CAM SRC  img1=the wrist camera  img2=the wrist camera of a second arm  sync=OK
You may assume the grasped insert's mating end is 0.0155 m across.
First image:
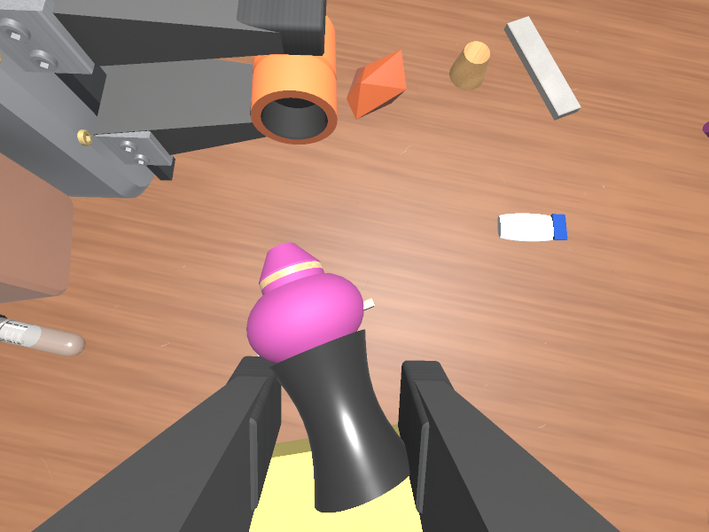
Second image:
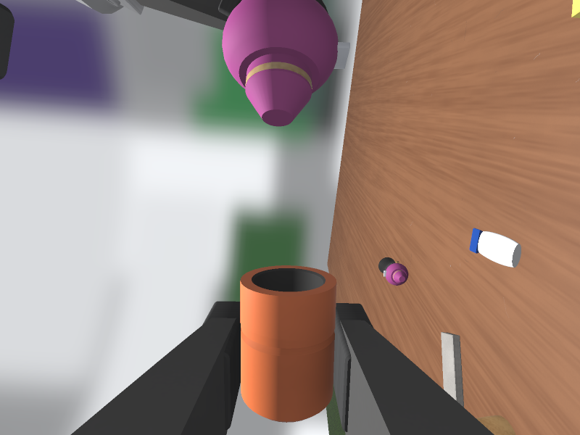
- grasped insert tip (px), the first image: (281, 249)
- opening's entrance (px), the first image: (294, 120)
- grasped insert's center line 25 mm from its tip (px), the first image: (316, 345)
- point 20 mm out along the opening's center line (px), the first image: (293, 185)
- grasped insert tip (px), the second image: (277, 118)
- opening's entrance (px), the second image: (288, 278)
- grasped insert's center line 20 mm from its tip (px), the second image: (280, 45)
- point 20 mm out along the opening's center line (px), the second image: (289, 199)
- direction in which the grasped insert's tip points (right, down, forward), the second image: [-0.03, 0.97, -0.24]
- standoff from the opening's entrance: 39 mm
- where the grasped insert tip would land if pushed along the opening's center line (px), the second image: (275, 281)
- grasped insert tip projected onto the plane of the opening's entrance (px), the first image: (284, 113)

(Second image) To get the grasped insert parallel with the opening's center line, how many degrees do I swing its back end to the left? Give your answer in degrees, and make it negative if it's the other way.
+1

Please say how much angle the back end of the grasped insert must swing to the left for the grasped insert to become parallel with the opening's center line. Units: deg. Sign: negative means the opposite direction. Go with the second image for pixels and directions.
+1

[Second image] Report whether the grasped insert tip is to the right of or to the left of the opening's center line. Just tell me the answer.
left

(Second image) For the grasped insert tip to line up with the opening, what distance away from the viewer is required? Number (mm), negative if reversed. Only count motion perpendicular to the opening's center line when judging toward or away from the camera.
+2

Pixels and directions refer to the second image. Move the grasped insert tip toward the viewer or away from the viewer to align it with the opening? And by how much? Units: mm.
2 mm away

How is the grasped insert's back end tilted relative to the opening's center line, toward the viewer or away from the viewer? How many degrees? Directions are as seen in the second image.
20° away

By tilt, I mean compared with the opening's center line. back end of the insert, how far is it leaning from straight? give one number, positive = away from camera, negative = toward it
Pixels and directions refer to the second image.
+20°
